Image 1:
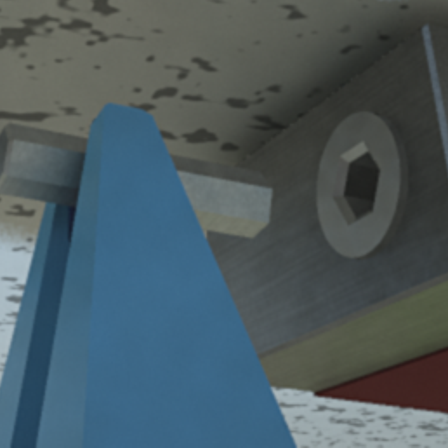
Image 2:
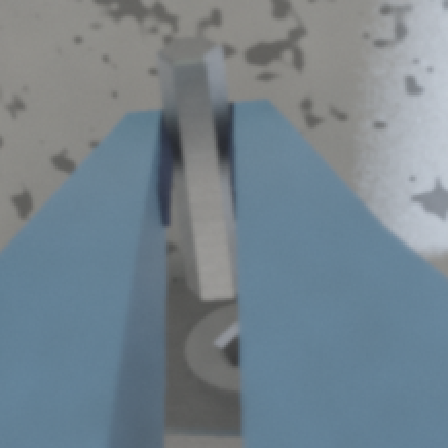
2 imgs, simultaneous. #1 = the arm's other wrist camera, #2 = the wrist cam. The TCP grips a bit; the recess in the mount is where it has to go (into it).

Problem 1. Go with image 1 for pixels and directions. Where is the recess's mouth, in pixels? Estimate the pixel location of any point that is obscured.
(355, 183)
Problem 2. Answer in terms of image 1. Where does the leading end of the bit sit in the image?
(260, 205)
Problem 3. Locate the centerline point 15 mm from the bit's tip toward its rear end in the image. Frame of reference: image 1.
(139, 182)
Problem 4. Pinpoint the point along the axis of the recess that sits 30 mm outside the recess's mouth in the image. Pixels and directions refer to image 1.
(120, 136)
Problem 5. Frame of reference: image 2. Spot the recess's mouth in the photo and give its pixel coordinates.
(251, 343)
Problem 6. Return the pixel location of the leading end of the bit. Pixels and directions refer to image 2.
(218, 285)
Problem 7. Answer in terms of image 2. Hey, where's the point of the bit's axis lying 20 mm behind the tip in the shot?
(199, 137)
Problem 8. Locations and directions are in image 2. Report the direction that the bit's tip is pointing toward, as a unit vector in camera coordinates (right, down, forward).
[0.10, 0.93, 0.36]
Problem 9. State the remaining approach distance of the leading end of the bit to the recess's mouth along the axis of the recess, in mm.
11.6 mm
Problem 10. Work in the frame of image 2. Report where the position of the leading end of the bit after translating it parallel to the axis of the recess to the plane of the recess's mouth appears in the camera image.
(228, 364)
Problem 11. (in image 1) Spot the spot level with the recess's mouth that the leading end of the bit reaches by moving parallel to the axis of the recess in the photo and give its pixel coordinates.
(347, 221)
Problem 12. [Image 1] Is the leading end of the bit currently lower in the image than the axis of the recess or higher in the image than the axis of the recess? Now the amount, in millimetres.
lower, 4.5 mm
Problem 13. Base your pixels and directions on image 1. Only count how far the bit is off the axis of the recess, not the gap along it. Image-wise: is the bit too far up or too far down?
Too far down
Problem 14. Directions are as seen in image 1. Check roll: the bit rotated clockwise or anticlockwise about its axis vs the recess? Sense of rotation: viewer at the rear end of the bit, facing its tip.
anticlockwise
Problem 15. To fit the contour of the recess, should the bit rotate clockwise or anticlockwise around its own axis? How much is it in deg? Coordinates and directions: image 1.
clockwise, 9°
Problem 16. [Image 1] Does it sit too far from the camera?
Yes.
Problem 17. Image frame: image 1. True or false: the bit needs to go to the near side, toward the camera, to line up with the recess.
True
